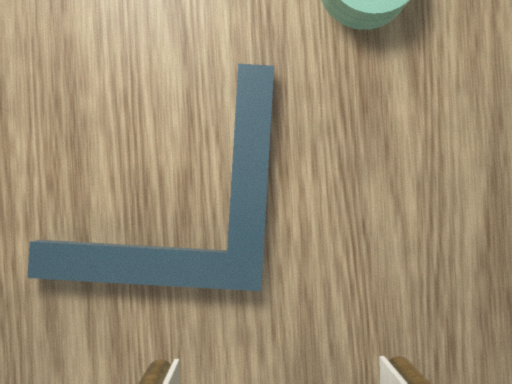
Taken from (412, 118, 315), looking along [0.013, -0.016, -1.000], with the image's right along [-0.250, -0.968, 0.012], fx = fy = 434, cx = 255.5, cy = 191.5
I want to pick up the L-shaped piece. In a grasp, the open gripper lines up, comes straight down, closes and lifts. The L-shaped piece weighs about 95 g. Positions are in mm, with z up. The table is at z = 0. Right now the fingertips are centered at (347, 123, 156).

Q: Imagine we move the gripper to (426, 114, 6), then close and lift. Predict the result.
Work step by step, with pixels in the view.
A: Open fingertips: (199, 179) and (302, 178)
Their height above the table: 6 mm
Way in: clear.
The fingers overlap it by 8 mm from their tips.
Width at the pads: 25 mm
Once gripped, the pads press on it head-on.
Weight: about 95 g
Center of mass: (194, 217), 48 mm horizontally from the middle of where it's gripped
The pads can hold that.
Answer: It's held firmly, and lifts cleanly.
